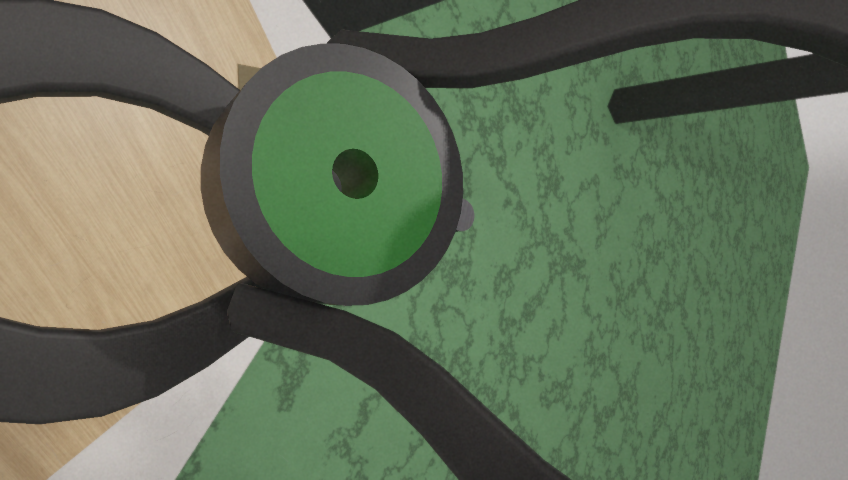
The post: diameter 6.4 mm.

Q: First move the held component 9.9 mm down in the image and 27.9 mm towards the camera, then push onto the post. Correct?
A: No. That move goes the wrong way. Shift the held component 9.9 mm down in the image and 27.9 mm away from the camera. Then slide it straight on.
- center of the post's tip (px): (461, 214)
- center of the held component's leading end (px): (321, 187)
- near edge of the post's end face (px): (448, 217)
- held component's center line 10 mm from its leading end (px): (345, 177)
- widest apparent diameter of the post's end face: 33 px
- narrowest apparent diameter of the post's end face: 26 px
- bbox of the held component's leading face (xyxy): [200, 73, 419, 302]
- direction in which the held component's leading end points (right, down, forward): [-0.52, 0.07, 0.85]
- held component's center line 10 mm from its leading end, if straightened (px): (347, 179)
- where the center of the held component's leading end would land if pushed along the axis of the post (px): (319, 188)
